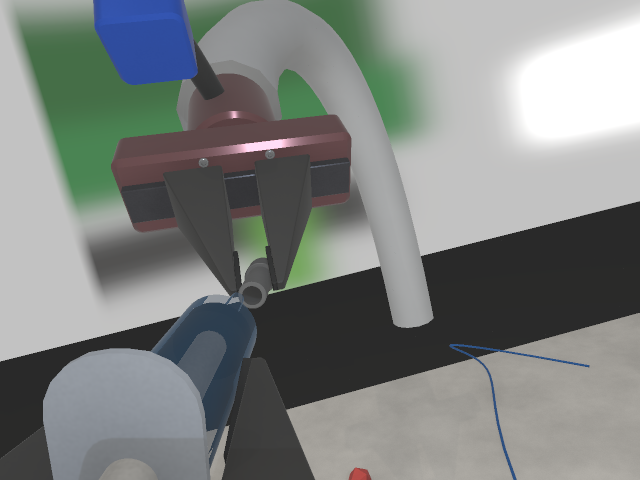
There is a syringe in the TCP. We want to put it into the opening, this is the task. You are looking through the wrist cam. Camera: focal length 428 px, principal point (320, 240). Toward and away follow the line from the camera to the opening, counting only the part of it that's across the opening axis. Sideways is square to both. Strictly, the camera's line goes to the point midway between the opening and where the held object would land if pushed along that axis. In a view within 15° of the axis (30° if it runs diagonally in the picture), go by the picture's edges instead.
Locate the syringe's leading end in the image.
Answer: (237, 299)
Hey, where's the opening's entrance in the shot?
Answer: (252, 295)
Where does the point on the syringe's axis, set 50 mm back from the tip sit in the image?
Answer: (189, 381)
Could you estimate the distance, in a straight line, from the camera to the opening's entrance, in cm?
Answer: 16.7 cm
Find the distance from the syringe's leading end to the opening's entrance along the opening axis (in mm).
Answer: 25.1 mm
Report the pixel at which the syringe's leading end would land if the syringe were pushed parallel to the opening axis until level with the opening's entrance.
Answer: (249, 276)
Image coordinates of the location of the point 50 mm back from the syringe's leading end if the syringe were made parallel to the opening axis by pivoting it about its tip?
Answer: (190, 380)
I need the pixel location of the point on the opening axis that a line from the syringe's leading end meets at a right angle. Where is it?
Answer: (239, 321)
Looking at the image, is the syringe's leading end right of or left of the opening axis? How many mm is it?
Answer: Left, 4.1 mm
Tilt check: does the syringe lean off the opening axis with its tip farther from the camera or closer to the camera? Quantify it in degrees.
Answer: 0°
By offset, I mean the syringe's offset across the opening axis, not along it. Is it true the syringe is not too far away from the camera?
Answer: Yes
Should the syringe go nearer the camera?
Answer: No
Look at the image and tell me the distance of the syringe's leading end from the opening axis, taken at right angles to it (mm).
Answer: 7.5 mm
